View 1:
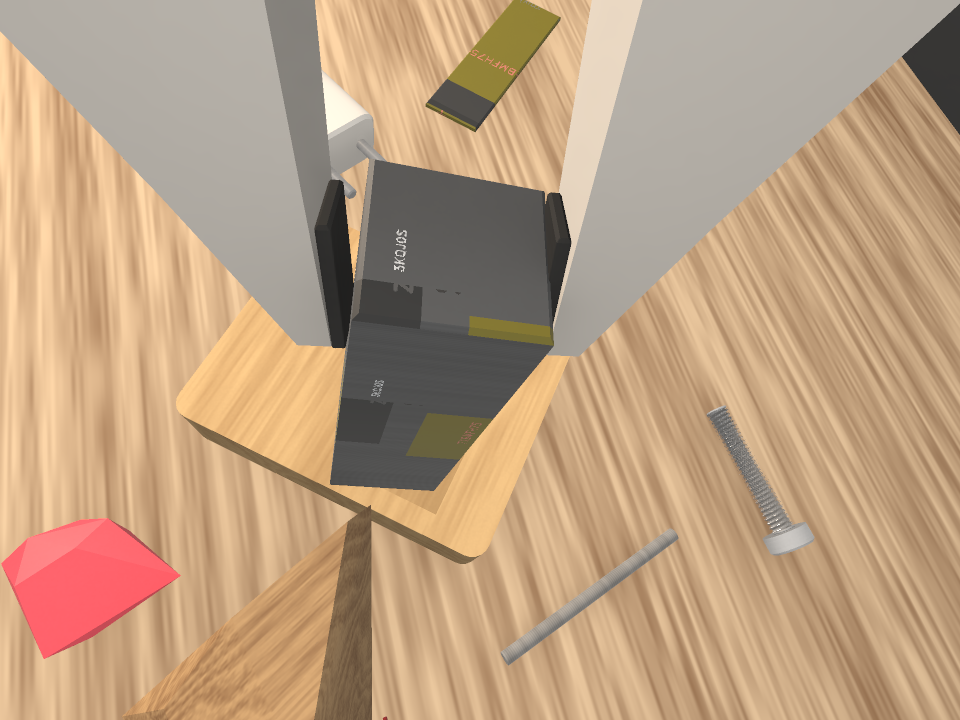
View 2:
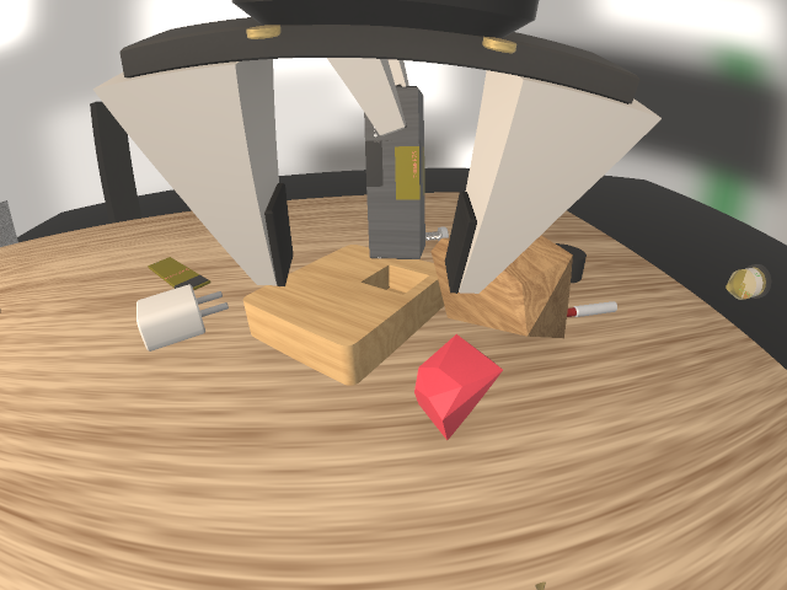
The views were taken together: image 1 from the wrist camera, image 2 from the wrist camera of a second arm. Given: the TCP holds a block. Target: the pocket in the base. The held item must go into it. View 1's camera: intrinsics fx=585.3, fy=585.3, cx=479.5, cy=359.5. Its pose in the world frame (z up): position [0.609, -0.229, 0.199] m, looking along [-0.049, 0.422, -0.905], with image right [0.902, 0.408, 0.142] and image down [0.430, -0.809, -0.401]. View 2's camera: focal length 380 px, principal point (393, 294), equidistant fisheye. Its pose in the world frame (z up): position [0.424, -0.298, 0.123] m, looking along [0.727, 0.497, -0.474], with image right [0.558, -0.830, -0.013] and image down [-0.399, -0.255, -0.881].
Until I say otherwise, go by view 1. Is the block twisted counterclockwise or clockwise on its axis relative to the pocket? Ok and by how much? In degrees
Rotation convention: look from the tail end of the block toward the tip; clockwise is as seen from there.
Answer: Counterclockwise, 24.0°
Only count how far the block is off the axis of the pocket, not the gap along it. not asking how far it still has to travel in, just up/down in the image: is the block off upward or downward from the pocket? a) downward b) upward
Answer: a
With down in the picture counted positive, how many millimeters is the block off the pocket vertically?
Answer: 3.4 mm
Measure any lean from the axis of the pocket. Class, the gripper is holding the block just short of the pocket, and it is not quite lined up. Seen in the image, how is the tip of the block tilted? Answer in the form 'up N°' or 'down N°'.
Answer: down 1.8°
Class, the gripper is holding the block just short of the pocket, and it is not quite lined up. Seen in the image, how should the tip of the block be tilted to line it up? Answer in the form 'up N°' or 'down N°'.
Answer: up 1.8°
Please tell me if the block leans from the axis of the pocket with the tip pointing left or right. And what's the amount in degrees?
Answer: Left, 6.6°
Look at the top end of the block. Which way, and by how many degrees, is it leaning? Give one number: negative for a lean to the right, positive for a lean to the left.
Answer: -6.6°
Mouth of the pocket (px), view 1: (413, 447)
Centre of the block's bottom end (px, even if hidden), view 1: (386, 439)
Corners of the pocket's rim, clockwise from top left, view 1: (392, 385), (477, 427), (435, 514), (344, 469)
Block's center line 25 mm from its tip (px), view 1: (398, 406)
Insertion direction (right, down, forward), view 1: [-0.14, 0.40, 0.91]
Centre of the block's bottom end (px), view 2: (398, 252)
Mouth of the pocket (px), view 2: (395, 278)
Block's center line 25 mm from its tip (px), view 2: (397, 208)
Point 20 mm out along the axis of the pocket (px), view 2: (395, 247)
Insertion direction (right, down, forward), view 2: [0.01, 0.88, 0.47]
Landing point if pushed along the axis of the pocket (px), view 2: (399, 284)
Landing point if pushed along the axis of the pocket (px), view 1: (386, 457)
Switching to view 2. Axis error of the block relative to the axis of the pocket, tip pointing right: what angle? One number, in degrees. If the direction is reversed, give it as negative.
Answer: +0.7
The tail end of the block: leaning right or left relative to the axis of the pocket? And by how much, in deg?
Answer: Left, 0.7°
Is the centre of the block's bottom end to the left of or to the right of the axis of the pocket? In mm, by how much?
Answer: Right, 2.0 mm
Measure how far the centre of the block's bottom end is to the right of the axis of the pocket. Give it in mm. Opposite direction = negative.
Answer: +2.0
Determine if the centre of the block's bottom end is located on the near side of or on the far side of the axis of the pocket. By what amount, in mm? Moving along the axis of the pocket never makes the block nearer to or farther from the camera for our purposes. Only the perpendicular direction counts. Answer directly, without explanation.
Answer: Near side, 8.4 mm
